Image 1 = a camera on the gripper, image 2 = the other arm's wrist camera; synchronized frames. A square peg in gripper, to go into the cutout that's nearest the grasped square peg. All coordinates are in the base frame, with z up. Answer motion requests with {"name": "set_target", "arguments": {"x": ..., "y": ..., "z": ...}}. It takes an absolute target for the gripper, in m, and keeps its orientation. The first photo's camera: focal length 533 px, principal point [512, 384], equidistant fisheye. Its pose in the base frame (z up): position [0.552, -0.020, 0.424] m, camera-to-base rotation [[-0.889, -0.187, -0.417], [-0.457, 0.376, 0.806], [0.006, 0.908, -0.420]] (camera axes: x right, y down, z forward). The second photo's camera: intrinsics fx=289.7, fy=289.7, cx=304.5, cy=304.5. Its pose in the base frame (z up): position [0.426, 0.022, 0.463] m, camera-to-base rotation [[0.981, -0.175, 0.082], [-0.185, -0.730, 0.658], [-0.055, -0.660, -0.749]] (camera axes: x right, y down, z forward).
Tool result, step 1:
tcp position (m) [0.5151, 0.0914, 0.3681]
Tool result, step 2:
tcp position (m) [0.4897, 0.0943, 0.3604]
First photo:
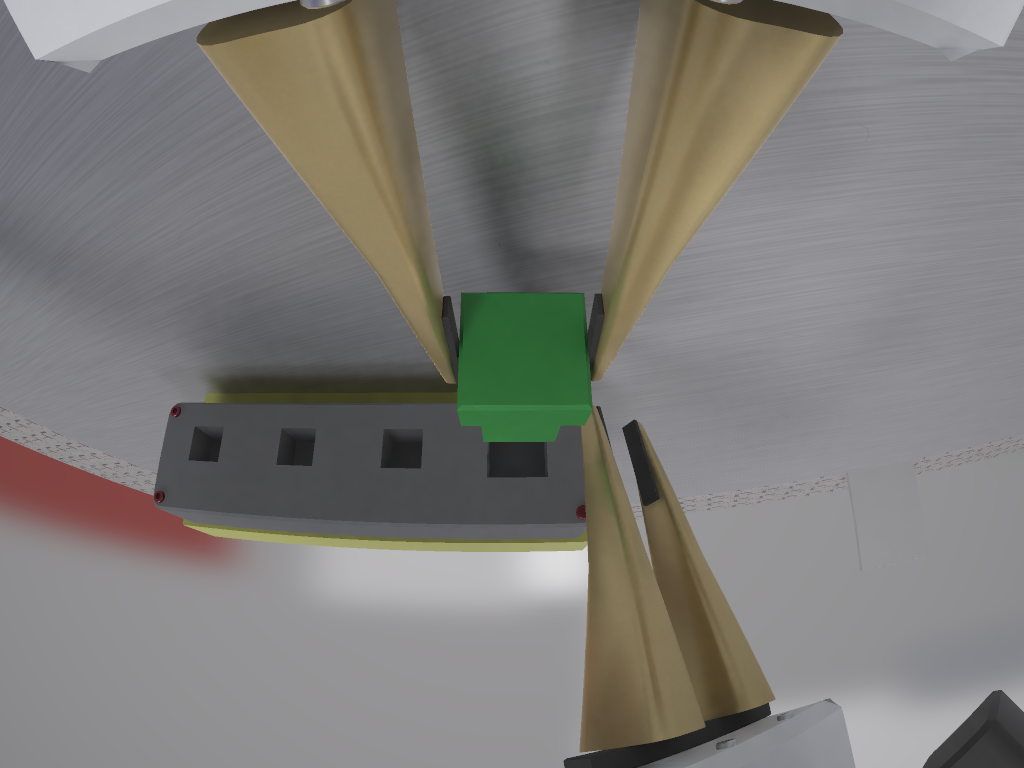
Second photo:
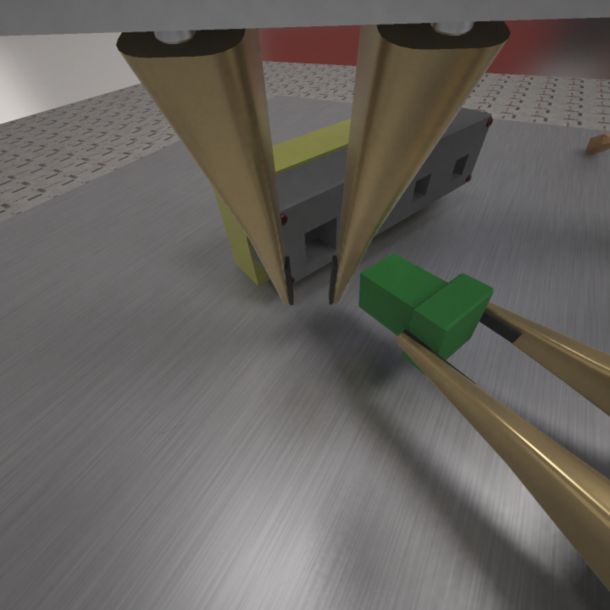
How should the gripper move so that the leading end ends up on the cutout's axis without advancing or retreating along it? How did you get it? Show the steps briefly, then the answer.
Now at [0.4897, 0.0943, 0.3604]
Move by [0.0004, 0.0002, -0.0002]
x: 0.4897 + 0.0004 = 0.4901
y: 0.0943 + 0.0002 = 0.0945
z: 0.3604 - 0.0002 = 0.3602
=> {"name": "set_target", "arguments": {"x": 0.4901, "y": 0.0945, "z": 0.3602}}

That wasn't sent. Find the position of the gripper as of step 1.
[0.5151, 0.0914, 0.3681]
